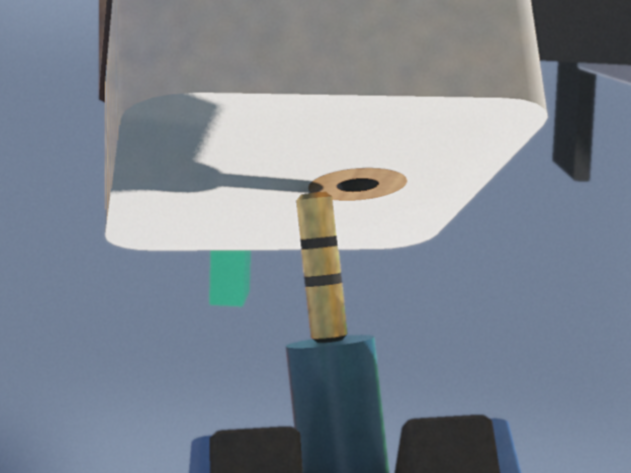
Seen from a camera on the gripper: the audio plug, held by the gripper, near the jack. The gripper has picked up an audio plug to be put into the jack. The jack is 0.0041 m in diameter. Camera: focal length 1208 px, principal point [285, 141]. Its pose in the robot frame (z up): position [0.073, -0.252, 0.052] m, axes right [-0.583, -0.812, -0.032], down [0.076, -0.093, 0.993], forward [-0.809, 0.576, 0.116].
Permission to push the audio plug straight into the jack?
Not yet. Swing the audio plug's tail end 18 degrees to the near side, pivoting on its leading end. Shift the audio plug 4.2 mm right. Then push it straight in.
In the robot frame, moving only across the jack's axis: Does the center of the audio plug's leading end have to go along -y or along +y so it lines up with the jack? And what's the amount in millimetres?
3.5 mm -y
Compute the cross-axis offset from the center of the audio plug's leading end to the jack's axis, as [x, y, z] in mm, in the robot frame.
[-2.4, -3.5, -0.4]
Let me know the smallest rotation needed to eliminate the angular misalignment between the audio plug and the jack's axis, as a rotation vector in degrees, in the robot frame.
[8, 15, 3]
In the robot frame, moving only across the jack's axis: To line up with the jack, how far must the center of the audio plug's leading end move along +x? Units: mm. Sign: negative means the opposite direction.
-2.4
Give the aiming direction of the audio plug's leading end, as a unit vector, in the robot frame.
[-0.07, 0.22, -0.97]
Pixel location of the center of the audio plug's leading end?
[313, 192]
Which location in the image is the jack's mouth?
[357, 184]
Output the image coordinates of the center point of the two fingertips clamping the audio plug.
[347, 470]
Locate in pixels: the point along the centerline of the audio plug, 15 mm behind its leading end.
[331, 351]
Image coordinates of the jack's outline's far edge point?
[357, 191]
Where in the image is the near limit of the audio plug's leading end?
[313, 192]
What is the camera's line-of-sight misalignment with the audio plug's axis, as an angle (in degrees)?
89
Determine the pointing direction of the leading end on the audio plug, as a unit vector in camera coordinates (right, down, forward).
[-0.11, -0.99, 0.07]
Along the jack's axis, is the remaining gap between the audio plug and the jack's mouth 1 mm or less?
yes
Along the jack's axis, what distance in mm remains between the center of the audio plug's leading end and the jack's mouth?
0.5 mm
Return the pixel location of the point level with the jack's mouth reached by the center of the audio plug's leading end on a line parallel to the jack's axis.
[313, 187]
